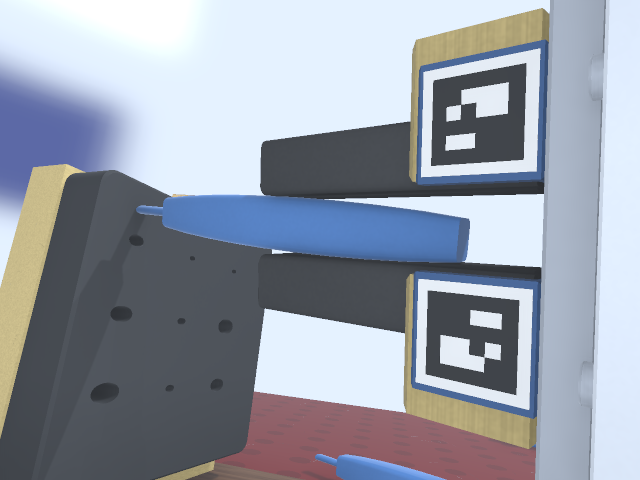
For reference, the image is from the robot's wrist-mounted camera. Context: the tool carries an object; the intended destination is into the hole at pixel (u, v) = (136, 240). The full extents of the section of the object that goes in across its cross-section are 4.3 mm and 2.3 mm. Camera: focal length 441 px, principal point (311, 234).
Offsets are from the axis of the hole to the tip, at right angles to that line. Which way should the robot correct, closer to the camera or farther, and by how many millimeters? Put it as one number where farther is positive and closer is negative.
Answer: -1.8 mm
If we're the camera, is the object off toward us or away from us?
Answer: away from us
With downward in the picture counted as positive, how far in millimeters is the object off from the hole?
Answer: -8.1 mm
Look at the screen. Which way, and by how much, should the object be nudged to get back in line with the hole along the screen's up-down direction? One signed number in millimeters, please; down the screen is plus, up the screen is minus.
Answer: +8.1 mm
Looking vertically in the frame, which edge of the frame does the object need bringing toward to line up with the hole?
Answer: The bottom edge
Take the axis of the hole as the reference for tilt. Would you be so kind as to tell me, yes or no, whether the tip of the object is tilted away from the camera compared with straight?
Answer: Yes
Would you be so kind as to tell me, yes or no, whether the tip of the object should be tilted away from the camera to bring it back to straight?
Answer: No
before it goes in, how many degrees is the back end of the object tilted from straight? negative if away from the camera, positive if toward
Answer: +7°
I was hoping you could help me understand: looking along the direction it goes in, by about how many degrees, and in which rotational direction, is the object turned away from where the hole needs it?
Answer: 15° counterclockwise
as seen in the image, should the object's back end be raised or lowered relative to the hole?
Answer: it should be raised.
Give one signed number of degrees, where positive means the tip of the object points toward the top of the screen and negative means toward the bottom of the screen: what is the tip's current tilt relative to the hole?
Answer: 5
